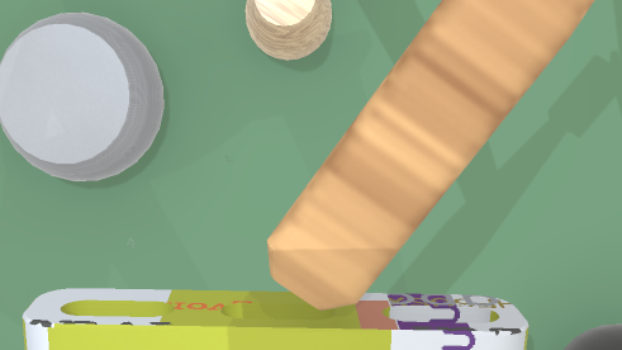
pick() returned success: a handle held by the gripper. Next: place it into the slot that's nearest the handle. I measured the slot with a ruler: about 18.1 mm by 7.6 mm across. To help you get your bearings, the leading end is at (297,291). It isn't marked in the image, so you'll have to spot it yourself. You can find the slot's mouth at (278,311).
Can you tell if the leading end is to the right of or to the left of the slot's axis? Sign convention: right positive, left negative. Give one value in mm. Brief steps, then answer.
Leading end at (297,291), slot at (278,311)
Gap along the axis ≈ 4.2 mm
Pushed straight in, it lands at (296,316)
Its miss has a component of 18.6 px right
Scale that way ≈ 6.42 px/mm
Offset = 18.6 / 6.42 = 2.9 mm
Answer: 2.9

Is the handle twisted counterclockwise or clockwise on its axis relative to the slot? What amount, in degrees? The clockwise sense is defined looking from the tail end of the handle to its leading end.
clockwise, 1°

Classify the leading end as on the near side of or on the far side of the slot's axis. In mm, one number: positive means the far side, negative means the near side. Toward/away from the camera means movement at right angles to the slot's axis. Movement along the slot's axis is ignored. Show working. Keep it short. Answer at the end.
Leading end at (297,291), slot at (278,311)
Gap along the axis ≈ 4.2 mm
Pushed straight in, it lands at (296,316)
Its miss has a component of 5.3 px to the near side
Scale that way ≈ 2.14 px/mm
Offset = 5.3 / 2.14 = 2.5 mm
Answer: -2.5

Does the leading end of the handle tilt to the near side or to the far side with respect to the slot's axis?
far side

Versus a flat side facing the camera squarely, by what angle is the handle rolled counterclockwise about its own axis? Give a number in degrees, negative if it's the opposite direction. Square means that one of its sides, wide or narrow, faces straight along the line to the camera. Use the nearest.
12

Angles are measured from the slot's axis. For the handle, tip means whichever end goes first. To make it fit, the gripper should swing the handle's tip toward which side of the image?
Right

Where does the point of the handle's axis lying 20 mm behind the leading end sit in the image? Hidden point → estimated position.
(377,186)

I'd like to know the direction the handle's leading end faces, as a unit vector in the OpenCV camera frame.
[-0.56, 0.75, 0.35]

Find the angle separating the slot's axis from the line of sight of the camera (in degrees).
71°

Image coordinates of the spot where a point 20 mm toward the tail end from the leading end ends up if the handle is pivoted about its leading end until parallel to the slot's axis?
(300,160)

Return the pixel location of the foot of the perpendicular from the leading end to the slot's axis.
(278,285)
